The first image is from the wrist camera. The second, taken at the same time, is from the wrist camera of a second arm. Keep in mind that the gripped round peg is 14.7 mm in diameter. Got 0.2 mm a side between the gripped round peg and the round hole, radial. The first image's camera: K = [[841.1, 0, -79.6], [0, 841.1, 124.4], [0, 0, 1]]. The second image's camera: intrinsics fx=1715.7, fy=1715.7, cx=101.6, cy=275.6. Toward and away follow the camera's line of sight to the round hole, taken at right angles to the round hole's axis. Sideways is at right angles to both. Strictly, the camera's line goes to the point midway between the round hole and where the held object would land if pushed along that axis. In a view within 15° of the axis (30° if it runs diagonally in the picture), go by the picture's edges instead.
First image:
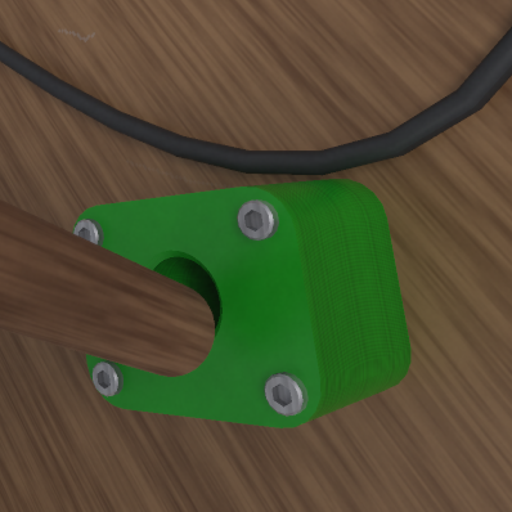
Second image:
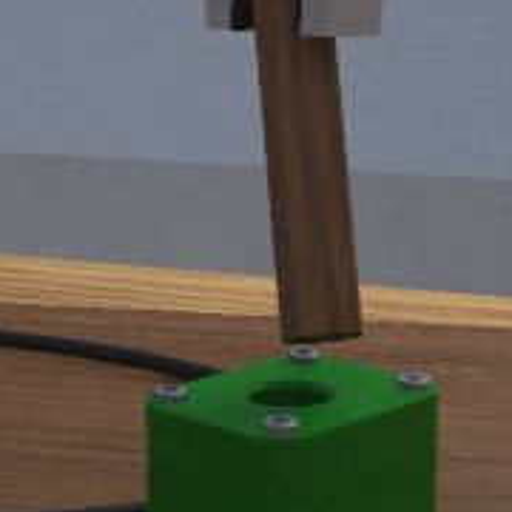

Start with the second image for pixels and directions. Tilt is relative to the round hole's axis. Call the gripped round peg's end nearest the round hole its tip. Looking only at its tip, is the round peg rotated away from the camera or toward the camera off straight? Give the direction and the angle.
Toward the camera, 21°
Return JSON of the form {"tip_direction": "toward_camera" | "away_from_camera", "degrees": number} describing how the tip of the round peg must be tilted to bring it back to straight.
{"tip_direction": "away_from_camera", "degrees": 21}
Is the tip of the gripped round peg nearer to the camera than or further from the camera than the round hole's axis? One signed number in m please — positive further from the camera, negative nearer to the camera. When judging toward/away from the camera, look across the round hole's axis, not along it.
0.0019
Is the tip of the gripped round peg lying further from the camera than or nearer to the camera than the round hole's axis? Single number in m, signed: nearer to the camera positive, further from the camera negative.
-0.0019
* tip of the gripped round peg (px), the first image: (170, 329)
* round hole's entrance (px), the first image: (177, 301)
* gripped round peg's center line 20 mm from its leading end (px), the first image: (107, 305)
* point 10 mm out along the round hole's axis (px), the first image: (140, 309)
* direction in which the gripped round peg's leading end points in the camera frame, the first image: [0.65, 0.33, 0.68]
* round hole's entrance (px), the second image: (289, 393)
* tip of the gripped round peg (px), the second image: (322, 338)
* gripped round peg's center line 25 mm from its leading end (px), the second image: (310, 203)
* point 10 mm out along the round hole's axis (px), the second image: (289, 339)
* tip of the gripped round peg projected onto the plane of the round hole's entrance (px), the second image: (321, 390)
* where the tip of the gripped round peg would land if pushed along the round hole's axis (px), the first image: (206, 320)
